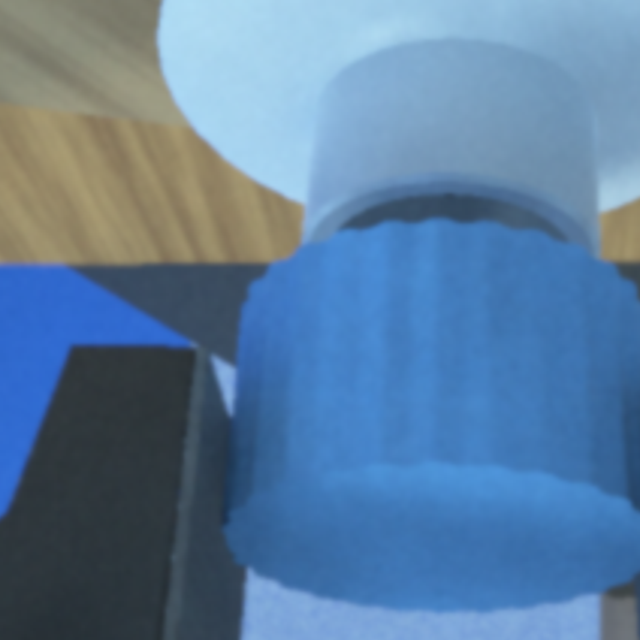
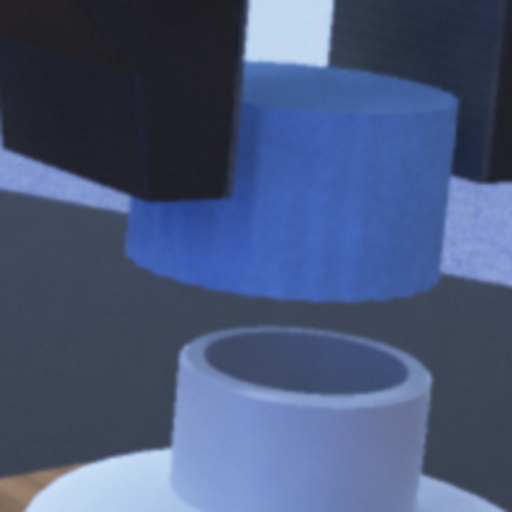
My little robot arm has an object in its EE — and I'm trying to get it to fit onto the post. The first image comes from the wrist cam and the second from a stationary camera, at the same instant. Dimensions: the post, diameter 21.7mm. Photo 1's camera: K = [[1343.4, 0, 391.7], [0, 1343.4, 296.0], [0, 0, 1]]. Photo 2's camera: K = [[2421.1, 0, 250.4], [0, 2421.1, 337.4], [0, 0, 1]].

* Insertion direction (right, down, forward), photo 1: [0.05, -0.88, 0.47]
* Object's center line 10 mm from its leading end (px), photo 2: (293, 148)
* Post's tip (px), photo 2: (306, 362)
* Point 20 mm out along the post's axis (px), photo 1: (441, 523)
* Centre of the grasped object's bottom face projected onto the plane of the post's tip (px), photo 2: (274, 348)
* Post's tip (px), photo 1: (450, 259)

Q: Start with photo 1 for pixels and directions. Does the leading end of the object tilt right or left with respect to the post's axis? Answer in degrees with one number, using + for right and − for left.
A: -1.1

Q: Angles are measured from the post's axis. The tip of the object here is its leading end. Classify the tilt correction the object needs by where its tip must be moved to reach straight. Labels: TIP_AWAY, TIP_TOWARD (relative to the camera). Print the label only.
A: TIP_TOWARD

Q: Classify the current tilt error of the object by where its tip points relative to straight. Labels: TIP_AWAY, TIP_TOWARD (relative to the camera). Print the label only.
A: TIP_AWAY
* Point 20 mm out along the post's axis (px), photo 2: (329, 134)

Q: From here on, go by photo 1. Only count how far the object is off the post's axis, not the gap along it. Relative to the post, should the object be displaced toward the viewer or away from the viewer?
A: Away from the viewer

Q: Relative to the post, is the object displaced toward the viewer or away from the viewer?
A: Toward the viewer
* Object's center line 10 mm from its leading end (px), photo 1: (441, 466)
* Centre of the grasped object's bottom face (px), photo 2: (282, 262)
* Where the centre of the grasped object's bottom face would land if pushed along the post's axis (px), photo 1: (446, 229)
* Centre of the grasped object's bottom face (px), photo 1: (443, 328)

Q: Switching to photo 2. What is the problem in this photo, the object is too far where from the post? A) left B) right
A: A
